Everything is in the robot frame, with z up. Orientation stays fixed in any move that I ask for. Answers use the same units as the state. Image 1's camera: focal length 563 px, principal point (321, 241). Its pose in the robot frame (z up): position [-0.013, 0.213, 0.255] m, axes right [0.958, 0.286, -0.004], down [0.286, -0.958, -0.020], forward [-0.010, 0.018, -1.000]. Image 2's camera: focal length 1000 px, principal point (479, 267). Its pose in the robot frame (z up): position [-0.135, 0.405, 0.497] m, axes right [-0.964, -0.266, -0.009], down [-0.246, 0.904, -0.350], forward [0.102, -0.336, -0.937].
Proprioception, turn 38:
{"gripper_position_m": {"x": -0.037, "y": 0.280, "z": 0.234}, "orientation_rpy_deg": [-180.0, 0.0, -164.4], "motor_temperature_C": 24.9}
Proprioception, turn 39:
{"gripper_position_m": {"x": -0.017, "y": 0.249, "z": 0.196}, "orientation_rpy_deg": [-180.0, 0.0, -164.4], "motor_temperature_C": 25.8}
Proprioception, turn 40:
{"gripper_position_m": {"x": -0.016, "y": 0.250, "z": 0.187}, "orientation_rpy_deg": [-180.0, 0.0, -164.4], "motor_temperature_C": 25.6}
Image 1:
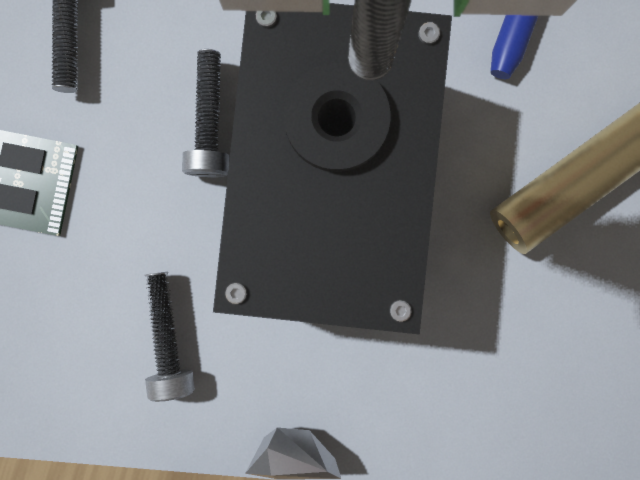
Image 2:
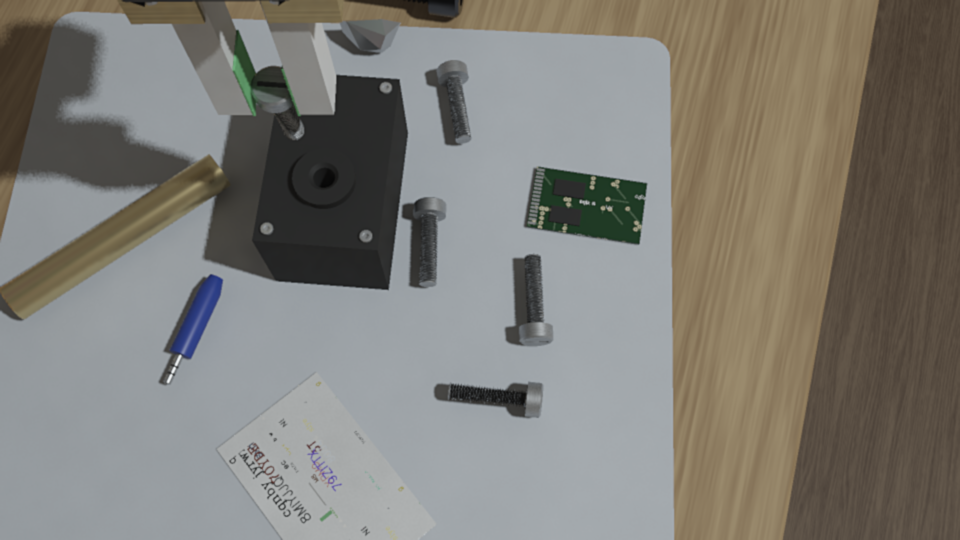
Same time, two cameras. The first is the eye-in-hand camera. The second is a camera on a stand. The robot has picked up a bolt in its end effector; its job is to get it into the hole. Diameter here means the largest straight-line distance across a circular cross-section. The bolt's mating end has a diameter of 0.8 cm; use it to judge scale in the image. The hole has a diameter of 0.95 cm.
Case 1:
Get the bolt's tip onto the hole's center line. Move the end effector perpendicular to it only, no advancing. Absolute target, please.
{"x": -0.021, "y": 0.248, "z": 0.187}
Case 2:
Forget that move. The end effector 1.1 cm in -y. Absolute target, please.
{"x": -0.016, "y": 0.239, "z": 0.187}
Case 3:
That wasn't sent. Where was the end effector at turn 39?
{"x": -0.017, "y": 0.249, "z": 0.196}
